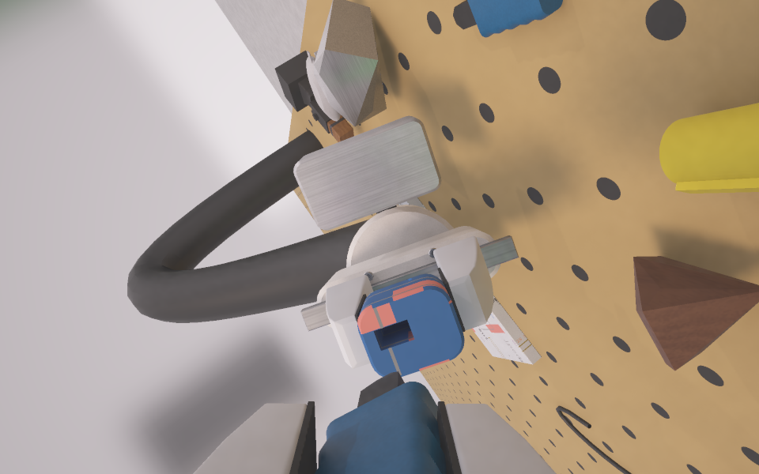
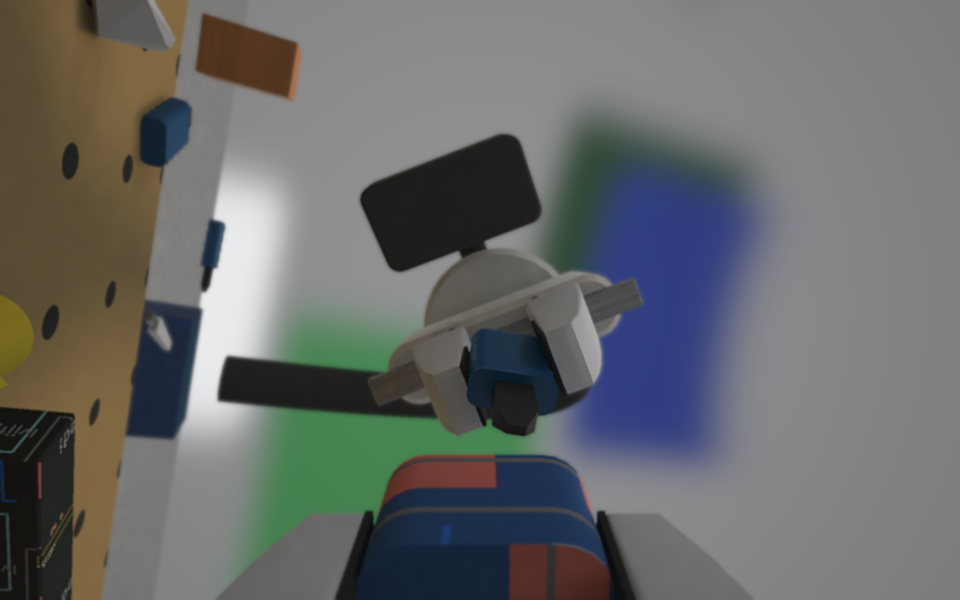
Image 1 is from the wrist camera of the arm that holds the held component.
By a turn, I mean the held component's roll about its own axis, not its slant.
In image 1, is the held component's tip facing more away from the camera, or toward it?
Away

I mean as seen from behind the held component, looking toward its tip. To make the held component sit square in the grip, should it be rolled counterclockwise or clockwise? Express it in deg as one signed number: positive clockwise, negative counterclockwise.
30

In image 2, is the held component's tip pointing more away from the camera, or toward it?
Toward
